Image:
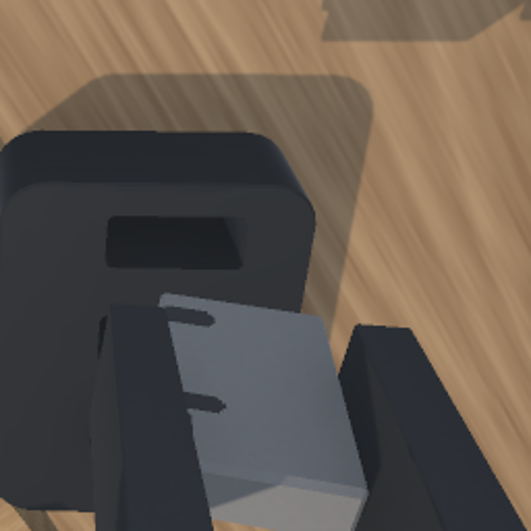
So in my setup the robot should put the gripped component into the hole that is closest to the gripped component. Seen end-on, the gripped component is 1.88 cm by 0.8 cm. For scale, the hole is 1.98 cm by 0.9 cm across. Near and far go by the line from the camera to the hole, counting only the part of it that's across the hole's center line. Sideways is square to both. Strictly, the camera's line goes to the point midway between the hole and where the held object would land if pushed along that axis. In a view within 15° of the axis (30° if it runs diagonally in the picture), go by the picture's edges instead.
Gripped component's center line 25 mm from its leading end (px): (262, 502)
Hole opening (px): (176, 243)
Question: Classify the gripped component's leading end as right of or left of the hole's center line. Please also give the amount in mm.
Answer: Right, 3.6 mm
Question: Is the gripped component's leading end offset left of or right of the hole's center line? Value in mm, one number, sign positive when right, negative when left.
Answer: 3.6
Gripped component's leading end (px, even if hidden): (234, 325)
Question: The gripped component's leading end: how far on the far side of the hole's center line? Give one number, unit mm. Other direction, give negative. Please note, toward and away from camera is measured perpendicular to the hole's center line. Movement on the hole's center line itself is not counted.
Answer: -2.7
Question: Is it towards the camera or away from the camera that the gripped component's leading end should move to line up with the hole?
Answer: Away
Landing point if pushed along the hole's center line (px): (195, 221)
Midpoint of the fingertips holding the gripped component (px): (244, 374)
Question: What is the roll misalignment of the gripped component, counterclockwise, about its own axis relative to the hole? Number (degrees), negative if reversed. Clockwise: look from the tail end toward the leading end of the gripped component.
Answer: -4
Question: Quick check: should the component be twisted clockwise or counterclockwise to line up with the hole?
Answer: counterclockwise
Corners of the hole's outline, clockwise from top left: (108, 215), (250, 217), (242, 270), (104, 267)
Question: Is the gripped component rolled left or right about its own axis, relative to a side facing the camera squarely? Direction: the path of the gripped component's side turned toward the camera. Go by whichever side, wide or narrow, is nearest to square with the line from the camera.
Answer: Right
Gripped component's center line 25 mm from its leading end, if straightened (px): (298, 493)
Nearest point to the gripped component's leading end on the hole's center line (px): (211, 349)
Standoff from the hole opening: 22.1 mm
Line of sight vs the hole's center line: 37°
